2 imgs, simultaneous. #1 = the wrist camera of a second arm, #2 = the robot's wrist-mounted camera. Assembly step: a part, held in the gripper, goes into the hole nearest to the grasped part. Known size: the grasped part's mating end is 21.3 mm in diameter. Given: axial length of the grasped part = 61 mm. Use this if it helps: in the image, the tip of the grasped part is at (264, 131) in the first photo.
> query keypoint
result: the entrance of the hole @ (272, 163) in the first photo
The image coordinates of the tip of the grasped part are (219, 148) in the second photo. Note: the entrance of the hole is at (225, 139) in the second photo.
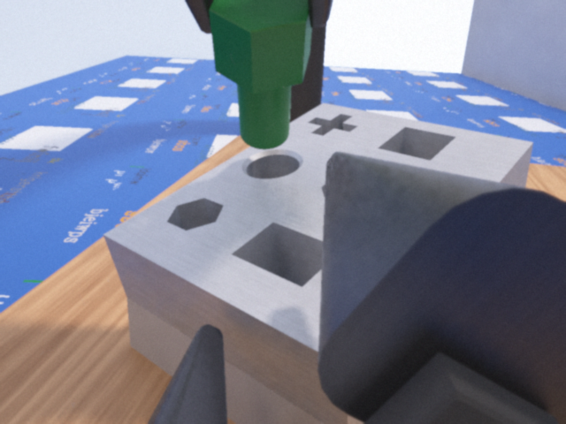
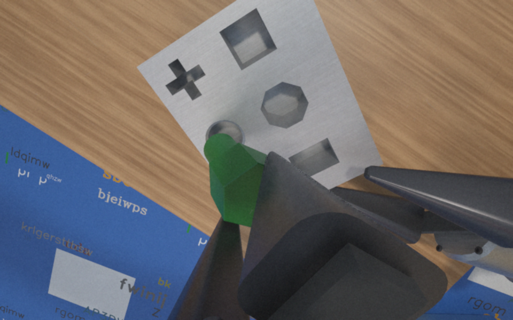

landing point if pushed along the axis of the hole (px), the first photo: (268, 161)
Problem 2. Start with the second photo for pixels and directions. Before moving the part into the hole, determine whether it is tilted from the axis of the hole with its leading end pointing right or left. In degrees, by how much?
21 deg left
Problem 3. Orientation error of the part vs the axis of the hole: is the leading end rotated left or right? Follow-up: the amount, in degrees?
21 deg left
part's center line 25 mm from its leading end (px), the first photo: (264, 85)
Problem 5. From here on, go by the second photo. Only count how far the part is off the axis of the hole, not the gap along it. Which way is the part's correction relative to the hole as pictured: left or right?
Right
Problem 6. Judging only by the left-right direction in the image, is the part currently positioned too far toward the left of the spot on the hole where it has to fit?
Yes
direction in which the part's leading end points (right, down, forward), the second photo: [-0.39, -0.42, 0.82]
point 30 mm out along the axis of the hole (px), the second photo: (221, 158)
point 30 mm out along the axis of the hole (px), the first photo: (263, 99)
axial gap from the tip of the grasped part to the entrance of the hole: 14.7 mm
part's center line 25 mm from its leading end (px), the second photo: (232, 165)
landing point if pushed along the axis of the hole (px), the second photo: (221, 140)
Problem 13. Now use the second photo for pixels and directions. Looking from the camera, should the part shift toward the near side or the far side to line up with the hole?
Near side
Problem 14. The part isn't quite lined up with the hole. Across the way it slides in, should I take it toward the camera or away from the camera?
toward
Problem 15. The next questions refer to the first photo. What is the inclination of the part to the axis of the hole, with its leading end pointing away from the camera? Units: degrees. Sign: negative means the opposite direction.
+21
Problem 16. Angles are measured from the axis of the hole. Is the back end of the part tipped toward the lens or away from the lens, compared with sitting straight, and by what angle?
Toward the lens, 21°
